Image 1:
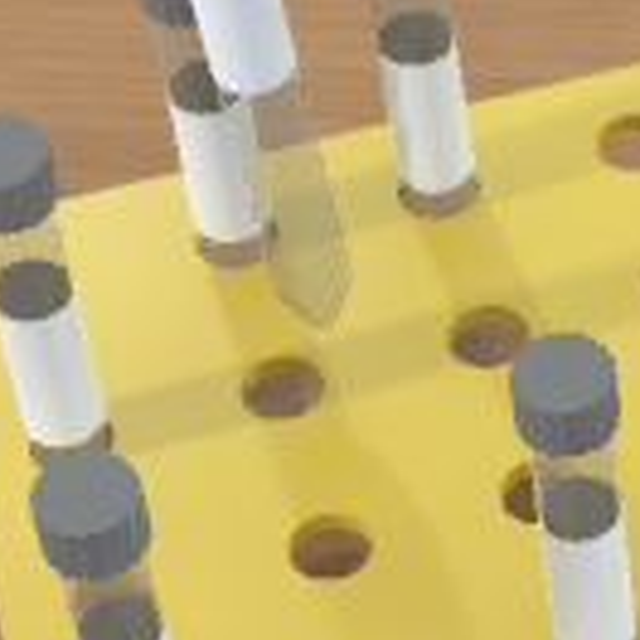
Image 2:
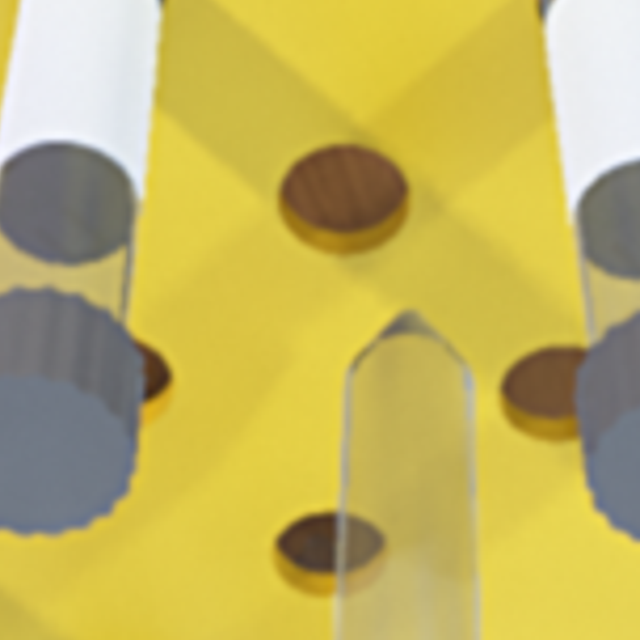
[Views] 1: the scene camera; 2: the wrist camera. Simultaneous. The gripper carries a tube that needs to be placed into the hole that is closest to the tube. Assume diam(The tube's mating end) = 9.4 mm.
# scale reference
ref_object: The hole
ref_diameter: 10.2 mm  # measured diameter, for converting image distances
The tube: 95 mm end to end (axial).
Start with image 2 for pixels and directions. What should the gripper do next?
Tilt the tube's back end 2.6 degrees further from the camera, pivoting on its tip. Move the tube 4.6 mm to the left and 4.6 mm nearer to the camera. Then slide it straight in.
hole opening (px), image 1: (282, 388)
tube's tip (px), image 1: (325, 323)
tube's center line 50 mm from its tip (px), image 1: (249, 46)
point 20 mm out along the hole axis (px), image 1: (261, 283)
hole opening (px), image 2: (344, 200)
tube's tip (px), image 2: (409, 321)
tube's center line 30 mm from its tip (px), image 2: (407, 583)
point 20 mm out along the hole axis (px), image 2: (346, 362)
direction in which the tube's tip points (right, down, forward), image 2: [0.00, -0.64, 0.77]
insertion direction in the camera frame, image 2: [-0.03, -0.67, 0.74]
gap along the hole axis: 9.4 mm
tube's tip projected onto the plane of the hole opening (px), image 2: (406, 248)
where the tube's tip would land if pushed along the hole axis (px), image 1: (334, 372)
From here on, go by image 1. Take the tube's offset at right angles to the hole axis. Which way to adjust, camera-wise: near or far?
Near.
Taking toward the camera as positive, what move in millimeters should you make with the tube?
1.0 mm
